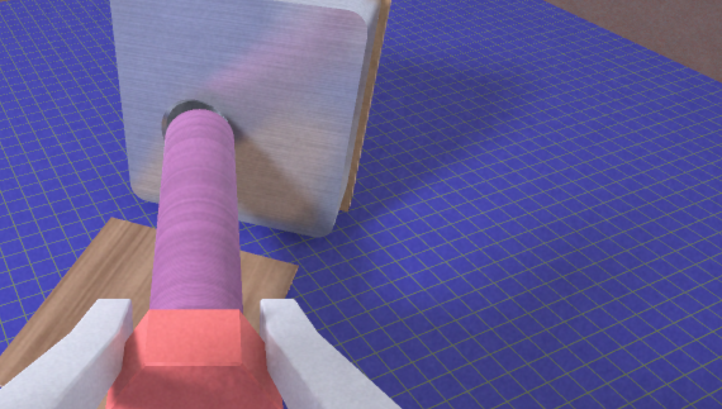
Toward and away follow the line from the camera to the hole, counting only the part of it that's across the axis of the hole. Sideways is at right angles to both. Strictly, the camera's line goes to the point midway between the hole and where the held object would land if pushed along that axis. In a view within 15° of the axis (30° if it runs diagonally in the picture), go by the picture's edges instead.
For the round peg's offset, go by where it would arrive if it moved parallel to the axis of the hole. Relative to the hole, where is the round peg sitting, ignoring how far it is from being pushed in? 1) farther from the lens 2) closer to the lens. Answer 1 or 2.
2

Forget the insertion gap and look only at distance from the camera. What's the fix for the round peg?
Move it away from the camera.

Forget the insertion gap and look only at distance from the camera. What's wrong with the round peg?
Too close to the camera.

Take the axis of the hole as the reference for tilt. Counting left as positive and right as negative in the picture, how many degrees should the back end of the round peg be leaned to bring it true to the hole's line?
16.1°

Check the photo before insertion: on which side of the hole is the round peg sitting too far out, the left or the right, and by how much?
The right, 1.4 mm

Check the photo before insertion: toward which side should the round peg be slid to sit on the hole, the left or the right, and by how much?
The left, 1.4 mm

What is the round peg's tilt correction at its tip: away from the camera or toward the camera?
The tip needs 10.7° toward the camera.
